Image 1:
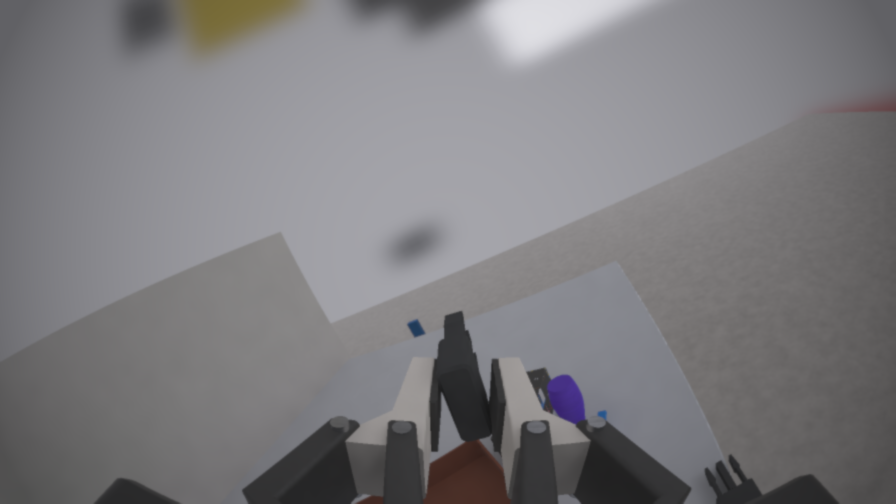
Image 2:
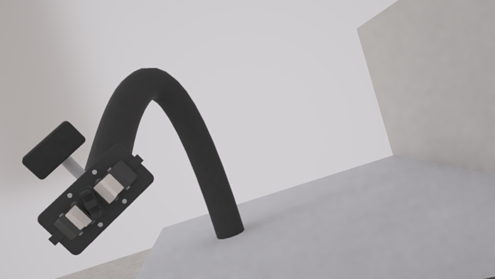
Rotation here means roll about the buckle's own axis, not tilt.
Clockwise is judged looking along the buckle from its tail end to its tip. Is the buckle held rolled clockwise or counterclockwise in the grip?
counterclockwise
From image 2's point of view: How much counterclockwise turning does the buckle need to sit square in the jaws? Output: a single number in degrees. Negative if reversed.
17.3
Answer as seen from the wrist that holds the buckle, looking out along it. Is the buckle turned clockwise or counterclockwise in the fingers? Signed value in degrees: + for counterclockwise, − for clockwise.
17.3
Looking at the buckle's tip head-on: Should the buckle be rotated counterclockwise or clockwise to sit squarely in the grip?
counterclockwise
